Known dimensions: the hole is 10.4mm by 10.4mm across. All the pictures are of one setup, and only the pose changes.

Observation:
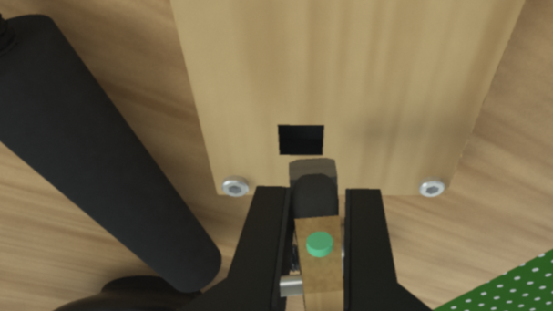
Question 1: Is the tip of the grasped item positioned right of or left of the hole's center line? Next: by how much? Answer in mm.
2.5 mm right

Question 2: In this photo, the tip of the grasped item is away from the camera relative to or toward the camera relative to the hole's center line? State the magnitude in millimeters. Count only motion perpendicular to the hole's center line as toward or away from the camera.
3.3 mm toward

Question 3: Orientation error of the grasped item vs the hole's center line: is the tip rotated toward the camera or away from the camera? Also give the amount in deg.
14° away

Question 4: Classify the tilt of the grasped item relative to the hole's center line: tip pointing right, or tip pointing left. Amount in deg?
3° left

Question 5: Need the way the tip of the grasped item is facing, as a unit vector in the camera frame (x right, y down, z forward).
[-0.10, -0.56, 0.82]

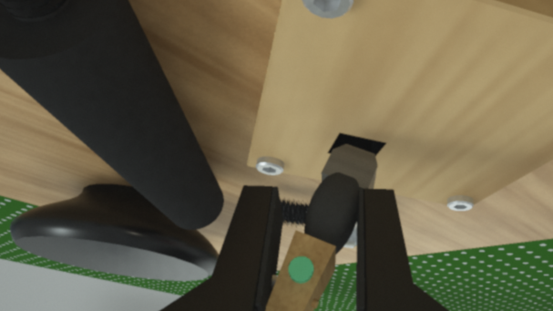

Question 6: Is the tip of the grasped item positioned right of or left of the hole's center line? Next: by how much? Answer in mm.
0.9 mm right

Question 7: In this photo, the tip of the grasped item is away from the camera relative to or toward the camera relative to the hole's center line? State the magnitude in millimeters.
6.2 mm toward

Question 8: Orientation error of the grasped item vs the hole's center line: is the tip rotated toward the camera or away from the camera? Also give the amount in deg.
5° away

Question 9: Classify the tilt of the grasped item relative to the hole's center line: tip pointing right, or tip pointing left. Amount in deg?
17° right

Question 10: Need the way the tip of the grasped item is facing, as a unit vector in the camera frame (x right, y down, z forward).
[0.38, -0.78, 0.49]

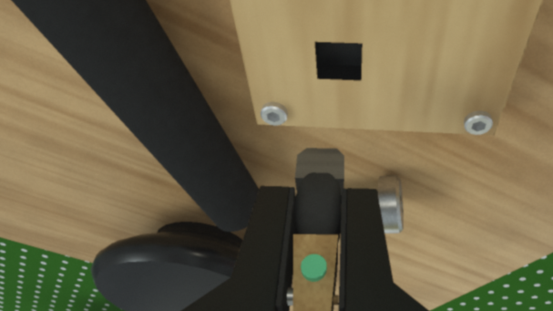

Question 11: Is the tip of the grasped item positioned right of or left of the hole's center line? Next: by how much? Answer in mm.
0.9 mm left

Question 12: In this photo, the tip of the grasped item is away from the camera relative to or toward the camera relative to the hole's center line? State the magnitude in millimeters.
7.5 mm away

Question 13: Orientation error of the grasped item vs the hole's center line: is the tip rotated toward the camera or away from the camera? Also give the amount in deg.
1° toward

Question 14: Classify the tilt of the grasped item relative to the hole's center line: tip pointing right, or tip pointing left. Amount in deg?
4° left

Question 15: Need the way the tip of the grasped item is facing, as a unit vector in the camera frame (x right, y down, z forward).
[0.02, -0.77, 0.64]

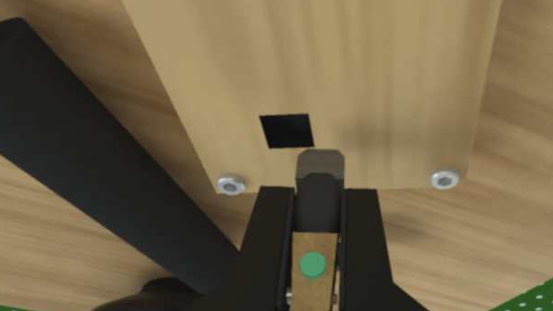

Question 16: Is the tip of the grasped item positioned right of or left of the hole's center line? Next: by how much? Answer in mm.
7.8 mm right

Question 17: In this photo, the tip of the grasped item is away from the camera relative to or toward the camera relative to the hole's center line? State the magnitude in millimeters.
0.1 mm away

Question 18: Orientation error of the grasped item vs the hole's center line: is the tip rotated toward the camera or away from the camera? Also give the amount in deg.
0°

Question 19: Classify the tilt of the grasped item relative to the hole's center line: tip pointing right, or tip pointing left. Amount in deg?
0°

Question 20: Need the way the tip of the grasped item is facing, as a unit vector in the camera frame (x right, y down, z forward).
[0.03, -0.75, 0.66]

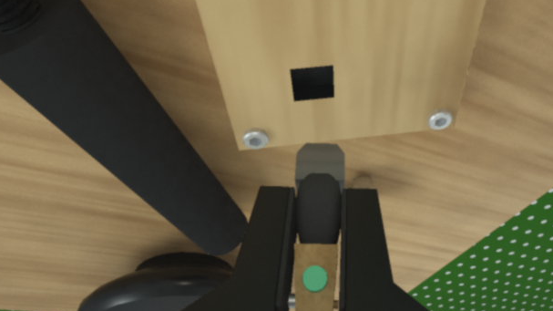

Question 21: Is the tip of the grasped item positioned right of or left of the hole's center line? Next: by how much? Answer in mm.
0.1 mm left

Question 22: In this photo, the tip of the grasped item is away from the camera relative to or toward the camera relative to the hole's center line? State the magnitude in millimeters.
4.3 mm toward

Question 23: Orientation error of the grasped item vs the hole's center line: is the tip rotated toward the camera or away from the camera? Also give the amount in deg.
11° toward

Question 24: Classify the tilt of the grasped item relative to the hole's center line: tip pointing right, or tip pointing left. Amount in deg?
9° right

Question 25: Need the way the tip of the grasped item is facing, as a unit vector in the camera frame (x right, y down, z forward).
[0.02, -0.87, 0.49]

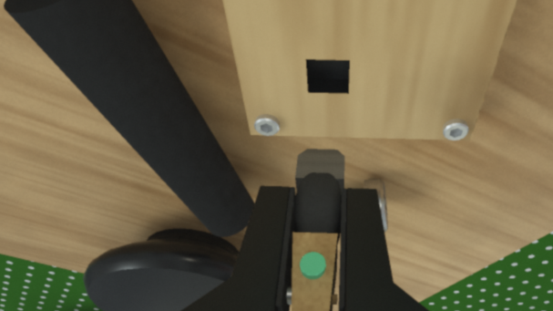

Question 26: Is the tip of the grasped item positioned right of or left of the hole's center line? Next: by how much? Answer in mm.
0.0 mm

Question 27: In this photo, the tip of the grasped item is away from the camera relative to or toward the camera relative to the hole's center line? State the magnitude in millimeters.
0.0 mm

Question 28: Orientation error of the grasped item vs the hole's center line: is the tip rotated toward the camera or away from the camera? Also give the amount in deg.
0°

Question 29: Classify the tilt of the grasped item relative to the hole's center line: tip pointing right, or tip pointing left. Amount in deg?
0°

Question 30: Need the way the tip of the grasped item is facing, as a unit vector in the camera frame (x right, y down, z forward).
[0.03, -0.75, 0.66]

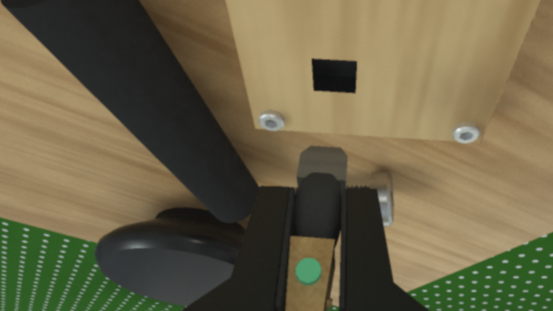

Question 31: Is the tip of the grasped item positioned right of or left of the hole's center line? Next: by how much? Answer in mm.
0.2 mm right

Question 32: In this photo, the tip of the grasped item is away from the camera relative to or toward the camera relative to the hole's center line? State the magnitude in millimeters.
0.2 mm toward

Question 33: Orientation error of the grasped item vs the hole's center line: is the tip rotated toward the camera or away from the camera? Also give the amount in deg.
0°

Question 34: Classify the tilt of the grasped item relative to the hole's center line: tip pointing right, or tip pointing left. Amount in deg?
0°

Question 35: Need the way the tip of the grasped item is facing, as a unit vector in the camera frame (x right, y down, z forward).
[0.08, -0.81, 0.59]

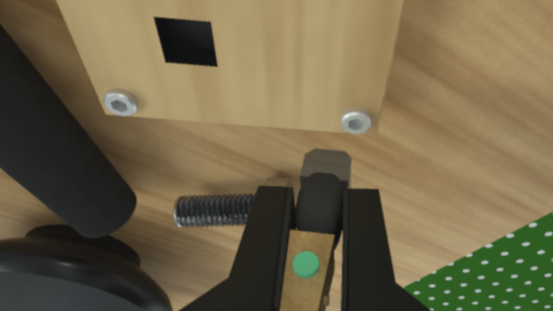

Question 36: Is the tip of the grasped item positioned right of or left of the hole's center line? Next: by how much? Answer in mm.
31.9 mm right

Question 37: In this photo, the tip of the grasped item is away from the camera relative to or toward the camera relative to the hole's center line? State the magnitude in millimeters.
11.1 mm away

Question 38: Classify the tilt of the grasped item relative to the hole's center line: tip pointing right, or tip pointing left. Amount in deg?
6° right

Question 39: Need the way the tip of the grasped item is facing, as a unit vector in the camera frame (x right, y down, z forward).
[0.13, -0.74, 0.66]
